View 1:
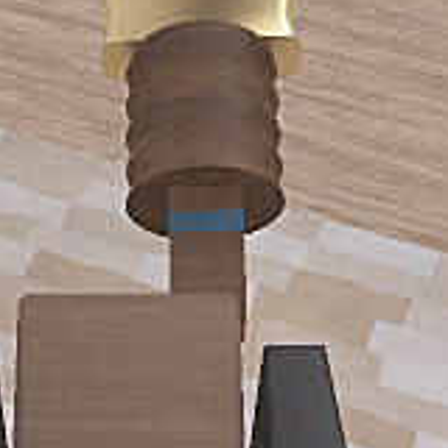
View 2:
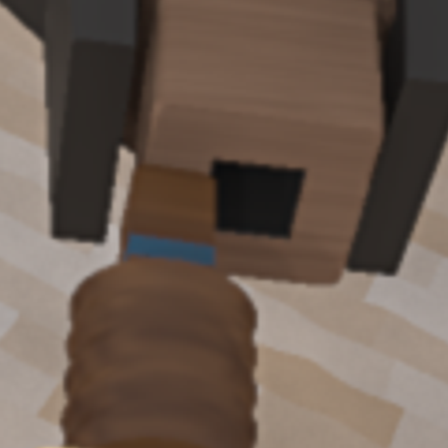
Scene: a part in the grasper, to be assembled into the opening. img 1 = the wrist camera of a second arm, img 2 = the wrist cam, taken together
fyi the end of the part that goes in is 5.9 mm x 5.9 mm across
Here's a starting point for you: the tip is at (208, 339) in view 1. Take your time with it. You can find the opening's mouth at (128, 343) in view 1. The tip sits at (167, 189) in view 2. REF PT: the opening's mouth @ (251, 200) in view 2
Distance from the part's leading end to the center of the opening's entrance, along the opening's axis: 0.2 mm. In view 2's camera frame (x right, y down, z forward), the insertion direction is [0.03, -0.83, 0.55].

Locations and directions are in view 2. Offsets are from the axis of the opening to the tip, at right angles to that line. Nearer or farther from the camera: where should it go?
farther

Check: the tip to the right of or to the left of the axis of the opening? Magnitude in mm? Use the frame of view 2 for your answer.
Left, 6.2 mm

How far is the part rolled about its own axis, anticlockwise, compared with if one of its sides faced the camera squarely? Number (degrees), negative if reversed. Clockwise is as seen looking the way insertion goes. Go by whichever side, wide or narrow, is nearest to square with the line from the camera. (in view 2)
-9

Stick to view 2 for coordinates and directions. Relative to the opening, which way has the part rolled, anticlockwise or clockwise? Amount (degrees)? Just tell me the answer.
Clockwise, 3°
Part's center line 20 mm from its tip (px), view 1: (203, 134)
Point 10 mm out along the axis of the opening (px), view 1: (128, 236)
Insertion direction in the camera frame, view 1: [0.00, 0.90, -0.43]
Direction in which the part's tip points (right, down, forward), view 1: [0.00, 0.90, -0.43]
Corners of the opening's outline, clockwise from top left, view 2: (213, 159), (306, 170), (289, 239), (199, 229)
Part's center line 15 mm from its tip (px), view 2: (162, 341)
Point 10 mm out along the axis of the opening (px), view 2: (252, 299)
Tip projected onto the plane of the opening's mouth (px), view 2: (167, 188)
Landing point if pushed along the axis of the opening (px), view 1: (208, 341)

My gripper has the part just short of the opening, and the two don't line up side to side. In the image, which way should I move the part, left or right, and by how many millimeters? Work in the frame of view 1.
Left, 6.3 mm

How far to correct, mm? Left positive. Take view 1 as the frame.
6.3 mm

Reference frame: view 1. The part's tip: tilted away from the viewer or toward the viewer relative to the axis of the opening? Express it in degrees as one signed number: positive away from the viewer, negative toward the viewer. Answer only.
0
